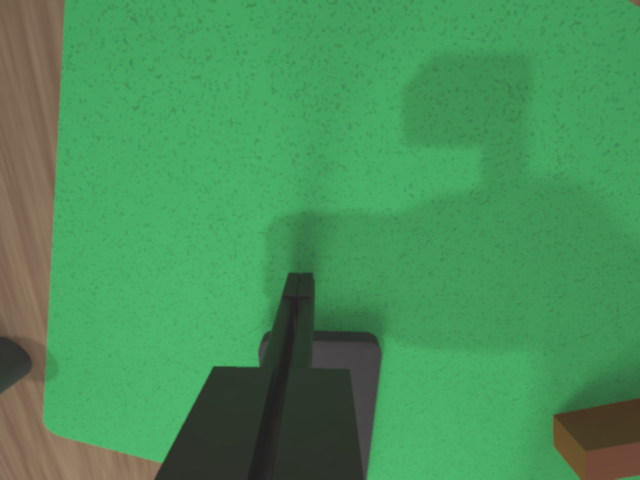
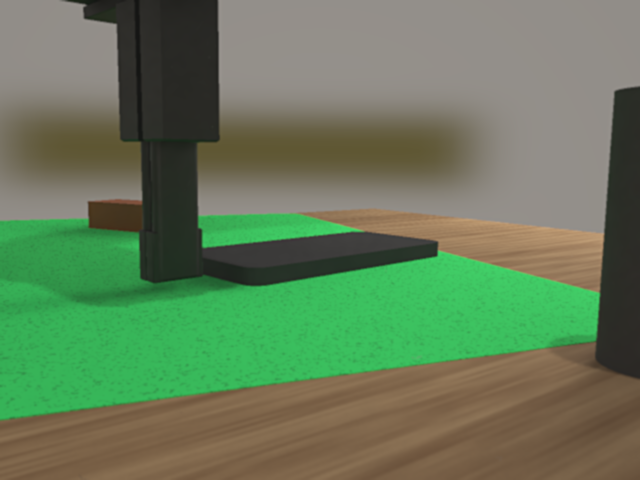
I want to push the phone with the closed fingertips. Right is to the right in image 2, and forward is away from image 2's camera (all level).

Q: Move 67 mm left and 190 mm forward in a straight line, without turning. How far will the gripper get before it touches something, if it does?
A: About 36 mm
